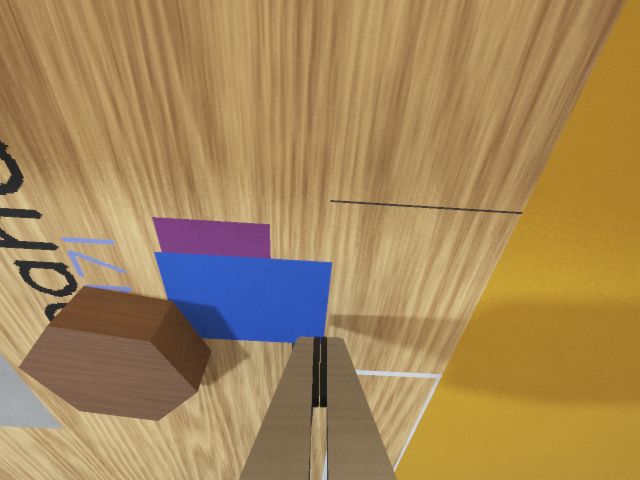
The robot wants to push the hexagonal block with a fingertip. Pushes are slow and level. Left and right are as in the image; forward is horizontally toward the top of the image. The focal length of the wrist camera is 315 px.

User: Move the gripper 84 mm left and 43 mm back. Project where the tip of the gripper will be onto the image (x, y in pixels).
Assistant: [144, 397]

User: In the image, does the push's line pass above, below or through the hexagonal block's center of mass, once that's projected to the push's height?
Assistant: Below it

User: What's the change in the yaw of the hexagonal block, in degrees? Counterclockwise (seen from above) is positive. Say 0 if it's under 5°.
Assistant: -51
